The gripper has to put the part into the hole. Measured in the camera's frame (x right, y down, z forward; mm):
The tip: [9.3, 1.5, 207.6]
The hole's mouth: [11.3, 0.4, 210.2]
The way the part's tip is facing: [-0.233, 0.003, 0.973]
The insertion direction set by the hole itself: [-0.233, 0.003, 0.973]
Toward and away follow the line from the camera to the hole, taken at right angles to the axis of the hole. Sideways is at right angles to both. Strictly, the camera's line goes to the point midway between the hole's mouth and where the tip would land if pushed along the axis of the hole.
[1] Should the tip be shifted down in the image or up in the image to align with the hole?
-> Up

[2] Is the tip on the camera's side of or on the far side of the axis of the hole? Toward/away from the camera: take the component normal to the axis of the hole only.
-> Camera's side

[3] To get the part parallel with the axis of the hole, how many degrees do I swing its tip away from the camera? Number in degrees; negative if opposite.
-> 0
